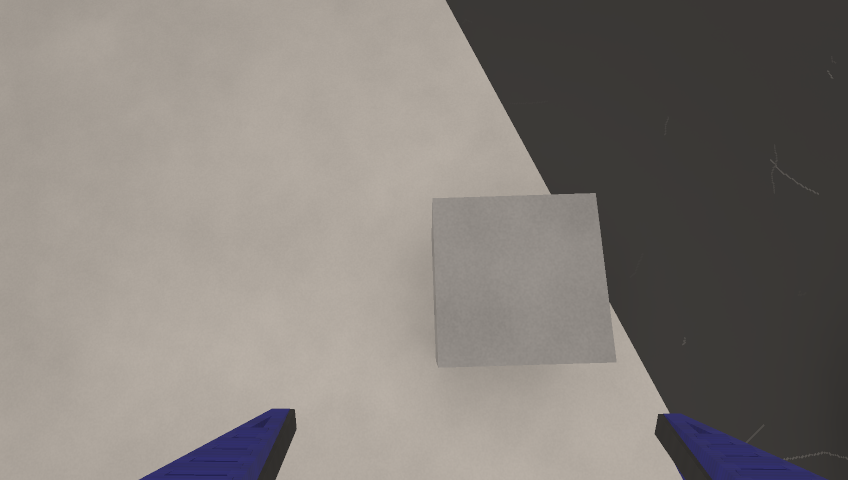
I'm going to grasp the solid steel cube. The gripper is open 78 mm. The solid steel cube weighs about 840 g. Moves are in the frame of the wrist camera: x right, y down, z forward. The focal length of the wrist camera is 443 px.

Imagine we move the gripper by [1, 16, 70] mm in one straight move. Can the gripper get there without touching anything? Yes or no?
No
